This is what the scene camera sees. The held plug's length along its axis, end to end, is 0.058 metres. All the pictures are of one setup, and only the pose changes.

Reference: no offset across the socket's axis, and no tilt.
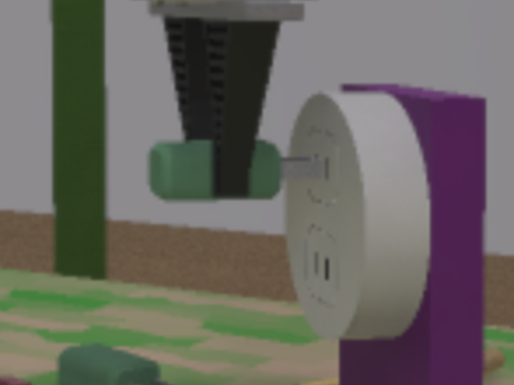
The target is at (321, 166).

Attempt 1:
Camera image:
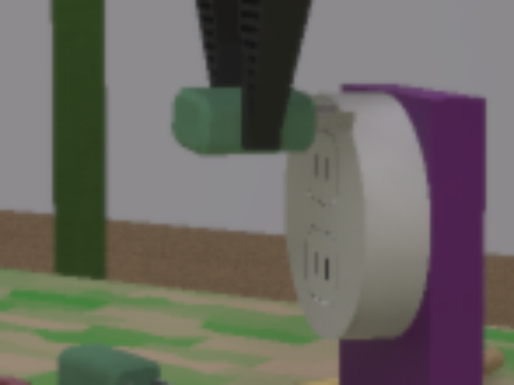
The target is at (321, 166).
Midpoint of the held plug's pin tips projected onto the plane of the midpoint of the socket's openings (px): (348, 117)
